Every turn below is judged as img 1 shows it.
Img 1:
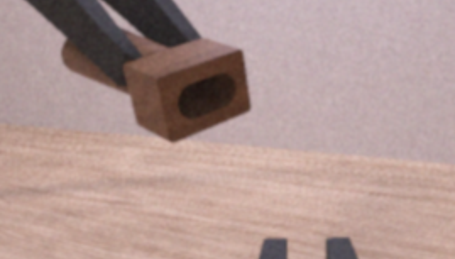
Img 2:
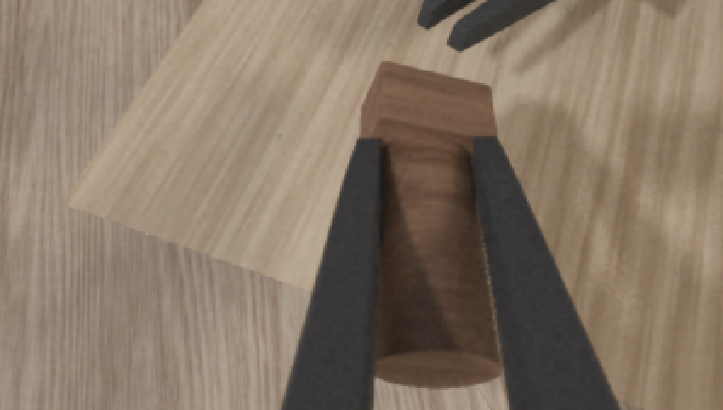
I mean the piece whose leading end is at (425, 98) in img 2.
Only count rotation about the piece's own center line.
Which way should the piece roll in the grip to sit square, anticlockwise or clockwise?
Clockwise

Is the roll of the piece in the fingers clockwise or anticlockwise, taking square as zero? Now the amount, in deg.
Anticlockwise, 18.8°
